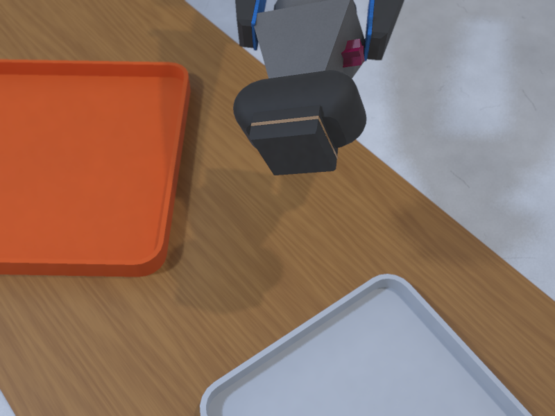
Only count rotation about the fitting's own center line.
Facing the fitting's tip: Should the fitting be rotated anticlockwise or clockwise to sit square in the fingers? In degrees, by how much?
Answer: 19° clockwise
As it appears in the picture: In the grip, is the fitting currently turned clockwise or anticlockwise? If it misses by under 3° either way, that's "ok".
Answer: Anticlockwise
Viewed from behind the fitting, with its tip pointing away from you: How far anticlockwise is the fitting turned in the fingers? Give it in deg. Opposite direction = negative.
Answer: -19
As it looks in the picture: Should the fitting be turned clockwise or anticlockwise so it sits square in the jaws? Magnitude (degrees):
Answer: 19° clockwise
